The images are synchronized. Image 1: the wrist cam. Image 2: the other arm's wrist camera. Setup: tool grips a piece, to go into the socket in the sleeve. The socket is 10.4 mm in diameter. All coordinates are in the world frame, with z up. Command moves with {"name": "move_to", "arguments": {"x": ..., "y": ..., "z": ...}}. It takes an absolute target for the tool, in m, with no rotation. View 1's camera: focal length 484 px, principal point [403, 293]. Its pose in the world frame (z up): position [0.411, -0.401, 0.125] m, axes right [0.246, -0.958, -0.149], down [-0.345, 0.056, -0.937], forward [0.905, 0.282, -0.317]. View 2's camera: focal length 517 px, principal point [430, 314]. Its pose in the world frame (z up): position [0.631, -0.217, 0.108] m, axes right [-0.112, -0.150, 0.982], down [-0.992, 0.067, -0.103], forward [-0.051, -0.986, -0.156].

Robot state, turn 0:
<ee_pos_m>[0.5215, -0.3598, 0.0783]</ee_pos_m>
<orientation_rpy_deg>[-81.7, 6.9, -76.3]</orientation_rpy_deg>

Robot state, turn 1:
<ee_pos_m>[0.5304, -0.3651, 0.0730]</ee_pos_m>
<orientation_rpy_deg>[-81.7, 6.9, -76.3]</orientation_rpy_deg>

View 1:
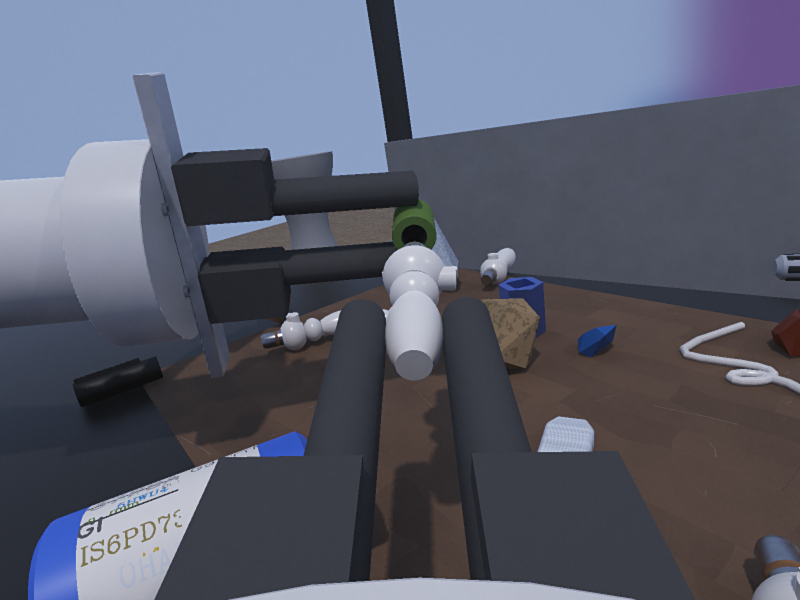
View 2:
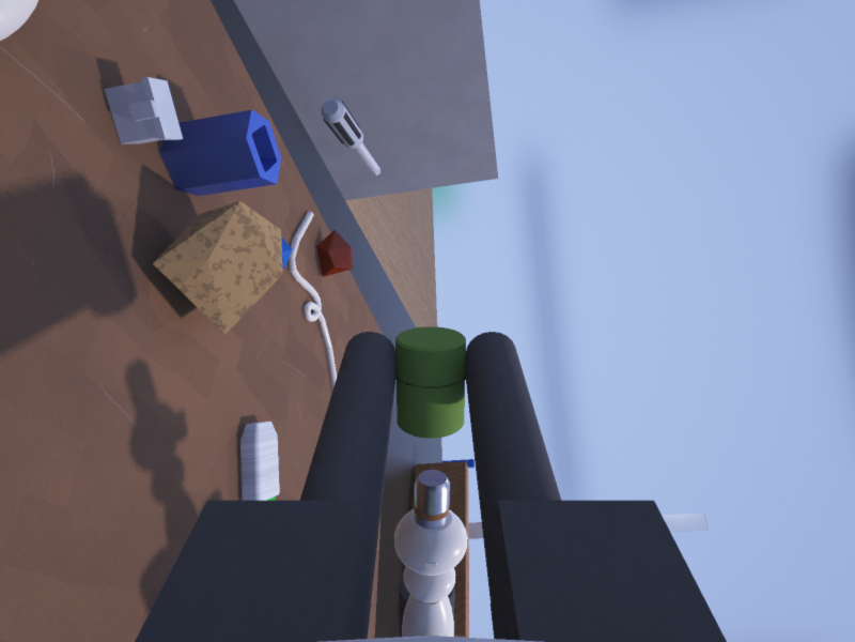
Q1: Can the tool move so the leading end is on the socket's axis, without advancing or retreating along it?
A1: {"name": "move_to", "arguments": {"x": 0.5305, "y": -0.3651, "z": 0.0725}}

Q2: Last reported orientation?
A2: [-81.7, 6.9, -76.3]
